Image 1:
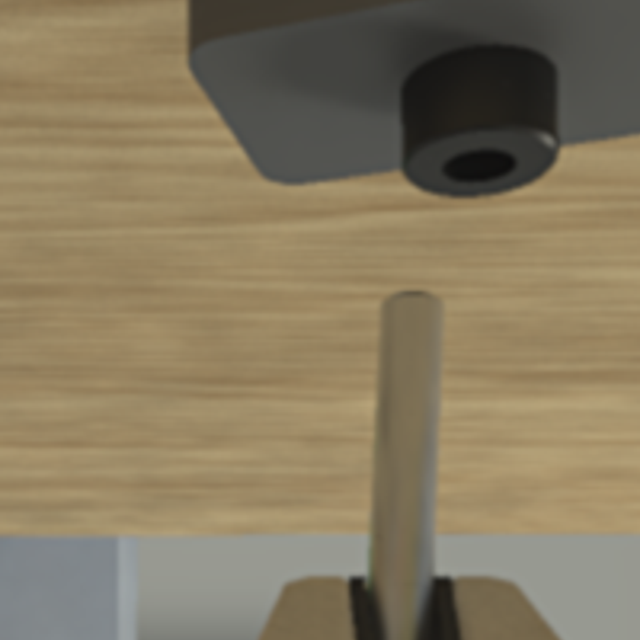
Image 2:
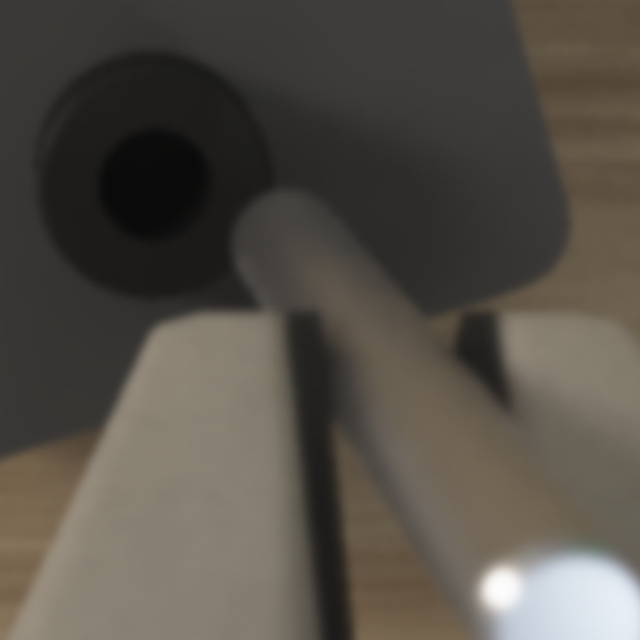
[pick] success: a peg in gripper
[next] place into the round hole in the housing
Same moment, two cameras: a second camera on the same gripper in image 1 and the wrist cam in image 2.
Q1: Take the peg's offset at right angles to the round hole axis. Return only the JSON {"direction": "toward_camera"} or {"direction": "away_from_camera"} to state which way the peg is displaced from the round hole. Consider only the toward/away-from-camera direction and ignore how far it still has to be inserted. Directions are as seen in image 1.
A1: {"direction": "toward_camera"}
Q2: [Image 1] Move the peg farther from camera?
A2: Yes
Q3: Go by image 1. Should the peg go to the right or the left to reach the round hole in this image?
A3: The right
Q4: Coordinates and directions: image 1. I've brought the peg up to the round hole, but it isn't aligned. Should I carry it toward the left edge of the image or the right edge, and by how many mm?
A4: The right edge, 6.3 mm
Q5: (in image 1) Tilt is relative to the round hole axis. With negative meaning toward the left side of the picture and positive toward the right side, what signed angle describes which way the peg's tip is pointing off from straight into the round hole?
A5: +3°
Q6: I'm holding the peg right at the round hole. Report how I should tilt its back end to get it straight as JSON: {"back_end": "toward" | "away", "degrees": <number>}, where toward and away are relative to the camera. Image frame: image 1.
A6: {"back_end": "away", "degrees": 2}
